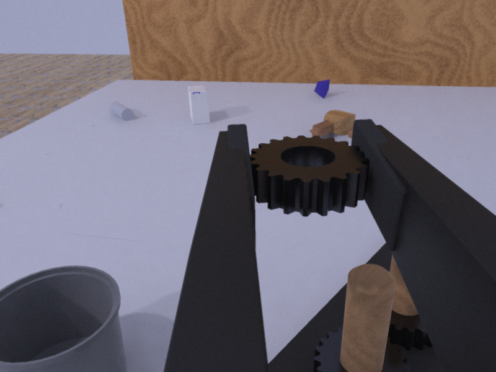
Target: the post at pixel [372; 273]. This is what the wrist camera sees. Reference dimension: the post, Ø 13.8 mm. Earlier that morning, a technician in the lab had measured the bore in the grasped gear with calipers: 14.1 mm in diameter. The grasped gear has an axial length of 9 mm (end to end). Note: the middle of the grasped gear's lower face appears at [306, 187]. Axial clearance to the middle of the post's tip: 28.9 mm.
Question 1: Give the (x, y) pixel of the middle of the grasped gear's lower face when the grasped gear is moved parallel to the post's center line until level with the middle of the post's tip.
[303, 274]
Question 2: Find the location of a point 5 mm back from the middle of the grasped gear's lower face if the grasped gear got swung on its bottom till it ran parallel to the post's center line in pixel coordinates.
[307, 170]
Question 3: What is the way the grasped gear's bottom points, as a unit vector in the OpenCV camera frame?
[0.03, 0.89, 0.45]
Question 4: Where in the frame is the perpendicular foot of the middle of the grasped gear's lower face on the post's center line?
[383, 186]
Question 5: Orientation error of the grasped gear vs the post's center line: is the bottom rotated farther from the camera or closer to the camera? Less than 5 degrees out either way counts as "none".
none
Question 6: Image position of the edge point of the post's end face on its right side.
[389, 275]
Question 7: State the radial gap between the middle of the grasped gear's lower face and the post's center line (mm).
20.3
